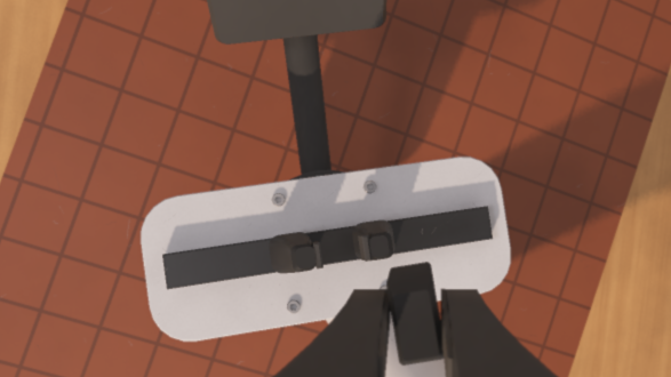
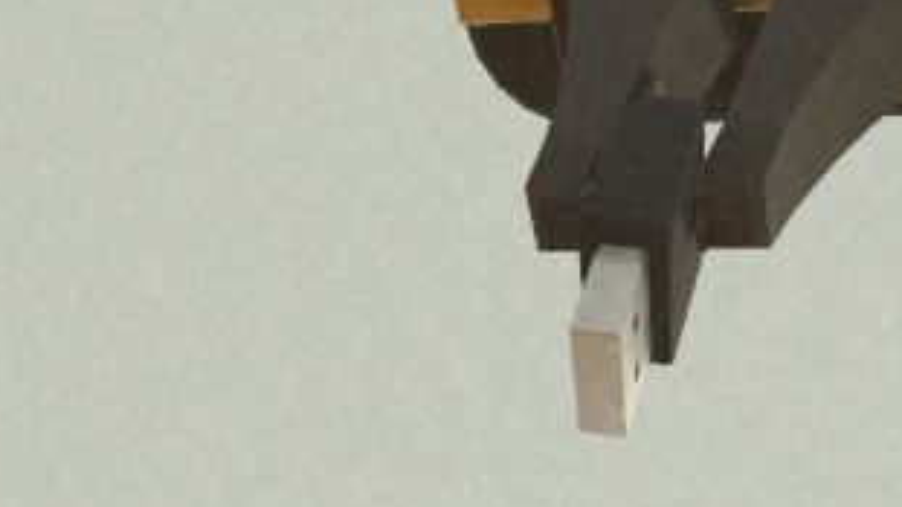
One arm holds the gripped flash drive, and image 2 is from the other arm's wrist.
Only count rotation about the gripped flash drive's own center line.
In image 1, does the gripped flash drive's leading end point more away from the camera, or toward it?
away

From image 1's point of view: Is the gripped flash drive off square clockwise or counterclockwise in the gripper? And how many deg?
9° counterclockwise

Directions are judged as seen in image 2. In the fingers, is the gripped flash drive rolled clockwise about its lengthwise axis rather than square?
yes

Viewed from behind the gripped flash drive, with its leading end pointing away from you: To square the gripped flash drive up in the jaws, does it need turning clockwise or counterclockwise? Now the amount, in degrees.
9° clockwise
